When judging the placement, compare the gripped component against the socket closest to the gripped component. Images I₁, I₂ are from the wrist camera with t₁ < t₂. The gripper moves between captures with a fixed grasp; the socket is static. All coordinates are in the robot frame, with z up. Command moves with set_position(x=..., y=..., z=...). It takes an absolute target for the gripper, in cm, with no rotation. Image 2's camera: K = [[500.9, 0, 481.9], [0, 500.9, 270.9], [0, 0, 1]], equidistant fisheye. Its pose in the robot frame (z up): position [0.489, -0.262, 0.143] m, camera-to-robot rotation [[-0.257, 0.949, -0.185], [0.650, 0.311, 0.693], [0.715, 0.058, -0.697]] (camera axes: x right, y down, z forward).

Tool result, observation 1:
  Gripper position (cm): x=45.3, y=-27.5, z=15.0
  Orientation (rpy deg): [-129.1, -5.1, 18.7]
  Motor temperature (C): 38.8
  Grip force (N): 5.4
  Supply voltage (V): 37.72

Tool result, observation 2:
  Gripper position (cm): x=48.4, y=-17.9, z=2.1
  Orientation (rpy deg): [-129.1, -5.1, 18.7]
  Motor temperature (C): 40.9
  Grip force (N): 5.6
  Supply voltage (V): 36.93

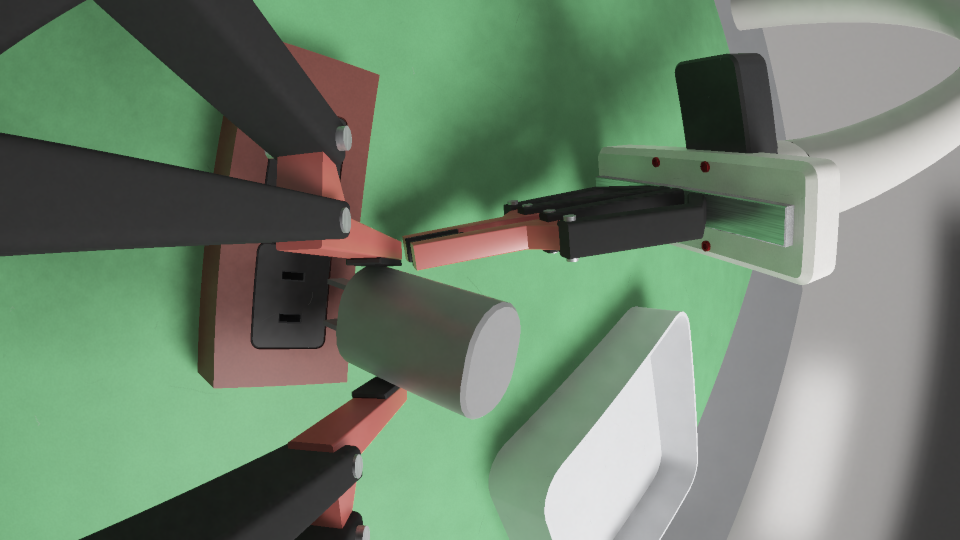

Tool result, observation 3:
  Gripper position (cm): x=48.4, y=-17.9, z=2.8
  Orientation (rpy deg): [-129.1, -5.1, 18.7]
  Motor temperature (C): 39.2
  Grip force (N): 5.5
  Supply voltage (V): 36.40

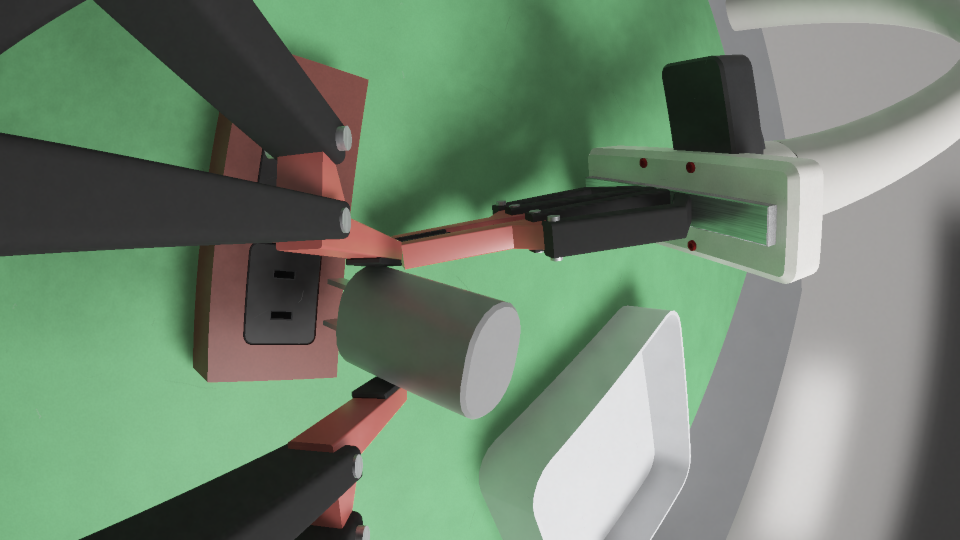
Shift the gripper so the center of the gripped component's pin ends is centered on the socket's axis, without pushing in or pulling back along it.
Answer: set_position(x=48.7, y=-19.0, z=2.8)
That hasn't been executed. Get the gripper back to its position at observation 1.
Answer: set_position(x=45.3, y=-27.5, z=15.0)
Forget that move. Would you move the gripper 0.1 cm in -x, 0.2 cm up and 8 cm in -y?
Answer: set_position(x=48.3, y=-25.9, z=3.0)
